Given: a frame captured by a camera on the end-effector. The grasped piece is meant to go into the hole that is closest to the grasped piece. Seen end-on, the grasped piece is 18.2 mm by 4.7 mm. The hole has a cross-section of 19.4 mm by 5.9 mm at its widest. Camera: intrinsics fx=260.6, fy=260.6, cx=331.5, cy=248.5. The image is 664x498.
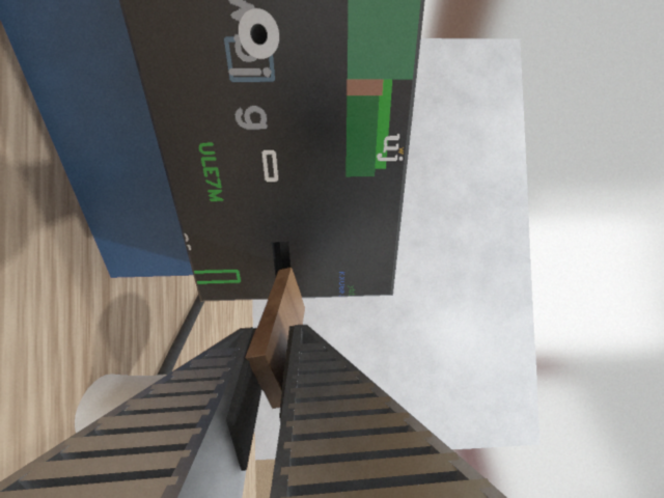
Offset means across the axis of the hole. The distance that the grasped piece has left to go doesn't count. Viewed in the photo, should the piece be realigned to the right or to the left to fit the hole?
Left
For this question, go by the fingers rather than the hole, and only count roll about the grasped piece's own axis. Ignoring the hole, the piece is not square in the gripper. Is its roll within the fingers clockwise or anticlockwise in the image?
Anticlockwise
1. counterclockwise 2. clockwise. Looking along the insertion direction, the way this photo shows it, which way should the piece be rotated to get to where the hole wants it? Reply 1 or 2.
2
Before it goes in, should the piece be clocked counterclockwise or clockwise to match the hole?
clockwise
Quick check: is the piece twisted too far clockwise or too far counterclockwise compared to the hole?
counterclockwise
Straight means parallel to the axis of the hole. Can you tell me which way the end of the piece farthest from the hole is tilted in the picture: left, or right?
Left
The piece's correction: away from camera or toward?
Toward the camera.
